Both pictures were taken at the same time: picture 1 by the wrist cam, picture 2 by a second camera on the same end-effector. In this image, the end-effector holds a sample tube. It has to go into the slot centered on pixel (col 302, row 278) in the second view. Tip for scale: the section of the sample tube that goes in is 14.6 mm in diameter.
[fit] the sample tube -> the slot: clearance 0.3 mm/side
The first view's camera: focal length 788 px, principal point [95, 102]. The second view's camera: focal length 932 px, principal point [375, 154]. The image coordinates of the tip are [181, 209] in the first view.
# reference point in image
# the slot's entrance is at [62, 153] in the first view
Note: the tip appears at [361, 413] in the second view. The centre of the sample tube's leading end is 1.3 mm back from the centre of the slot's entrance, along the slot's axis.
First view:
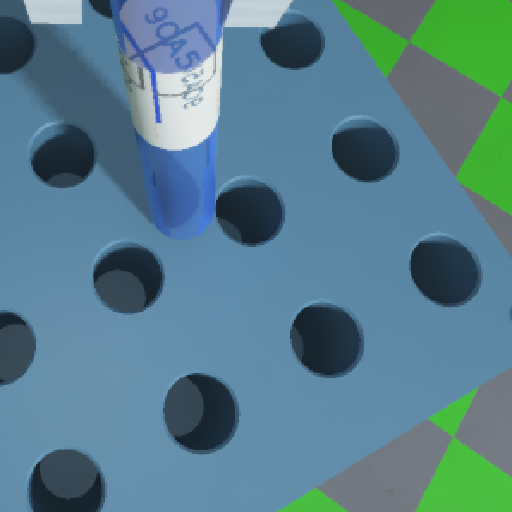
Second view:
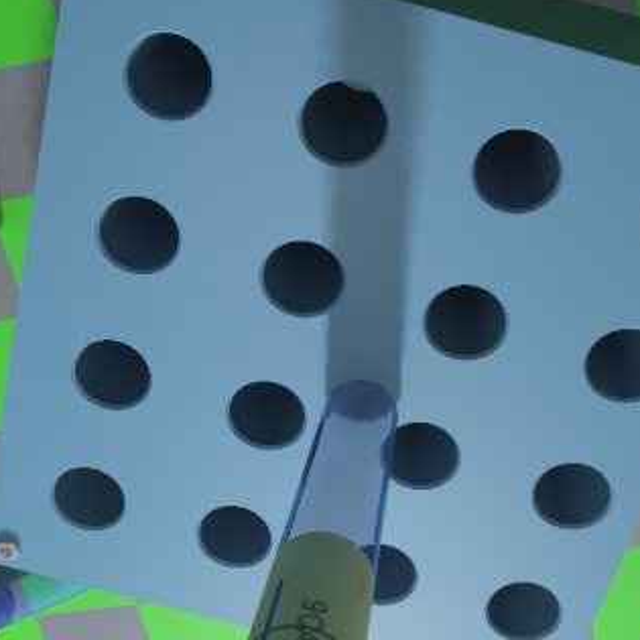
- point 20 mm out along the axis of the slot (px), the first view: [59, 127]
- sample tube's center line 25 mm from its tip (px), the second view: [346, 478]
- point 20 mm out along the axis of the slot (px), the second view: [285, 334]
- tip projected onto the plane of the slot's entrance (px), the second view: [361, 409]
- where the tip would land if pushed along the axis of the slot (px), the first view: [181, 210]
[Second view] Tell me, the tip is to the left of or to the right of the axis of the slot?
right
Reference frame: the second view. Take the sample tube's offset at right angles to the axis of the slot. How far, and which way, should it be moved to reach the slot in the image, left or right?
16.2 mm left
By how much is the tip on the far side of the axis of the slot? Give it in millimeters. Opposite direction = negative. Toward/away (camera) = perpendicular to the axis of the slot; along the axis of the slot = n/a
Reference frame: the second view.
+25.6
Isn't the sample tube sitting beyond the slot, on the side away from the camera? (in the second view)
Yes
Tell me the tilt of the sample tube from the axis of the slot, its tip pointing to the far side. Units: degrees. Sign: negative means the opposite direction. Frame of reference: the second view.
+9.7
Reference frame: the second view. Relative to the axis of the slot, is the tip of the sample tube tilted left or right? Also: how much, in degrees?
3.1° right
